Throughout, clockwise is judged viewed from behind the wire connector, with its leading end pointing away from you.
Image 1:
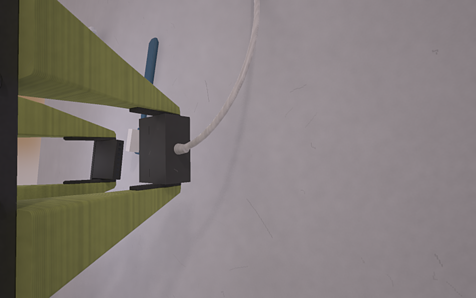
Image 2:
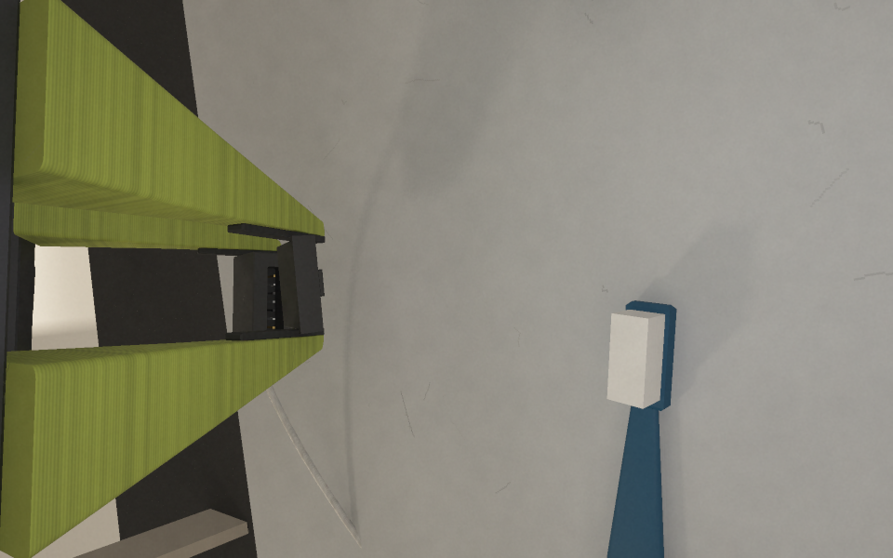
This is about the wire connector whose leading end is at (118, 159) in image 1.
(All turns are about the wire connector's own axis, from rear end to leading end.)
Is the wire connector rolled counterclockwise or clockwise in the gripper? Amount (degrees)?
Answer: counterclockwise, 6°
